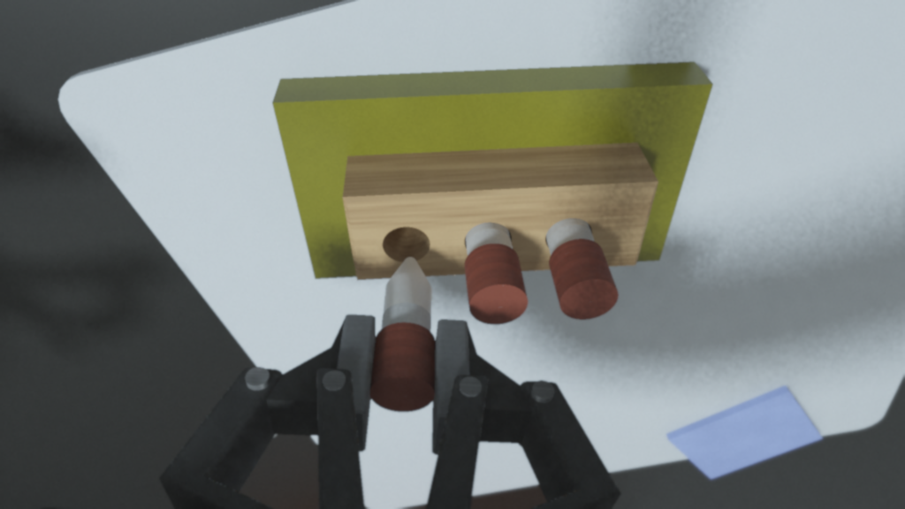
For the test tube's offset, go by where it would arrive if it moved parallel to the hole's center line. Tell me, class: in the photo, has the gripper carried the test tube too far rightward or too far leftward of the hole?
It has carried it too far rightward.

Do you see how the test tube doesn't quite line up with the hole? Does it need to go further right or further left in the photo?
It needs to go further left.

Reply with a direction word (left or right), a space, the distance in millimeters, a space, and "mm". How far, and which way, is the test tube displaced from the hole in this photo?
right 1.0 mm

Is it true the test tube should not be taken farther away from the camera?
Yes

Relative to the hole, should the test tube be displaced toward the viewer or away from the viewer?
Toward the viewer

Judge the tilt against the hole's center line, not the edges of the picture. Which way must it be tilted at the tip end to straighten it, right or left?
left
